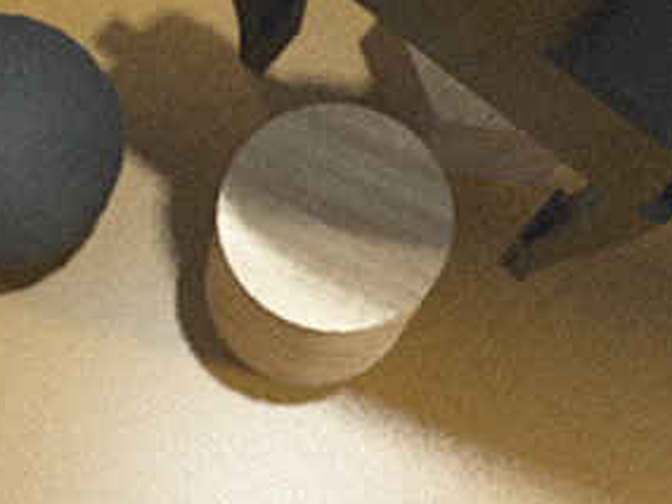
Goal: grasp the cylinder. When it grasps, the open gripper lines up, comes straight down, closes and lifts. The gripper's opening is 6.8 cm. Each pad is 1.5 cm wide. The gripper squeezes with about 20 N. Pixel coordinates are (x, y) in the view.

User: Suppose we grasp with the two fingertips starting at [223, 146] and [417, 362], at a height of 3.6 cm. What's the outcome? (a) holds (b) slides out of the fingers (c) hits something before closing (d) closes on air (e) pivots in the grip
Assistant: a
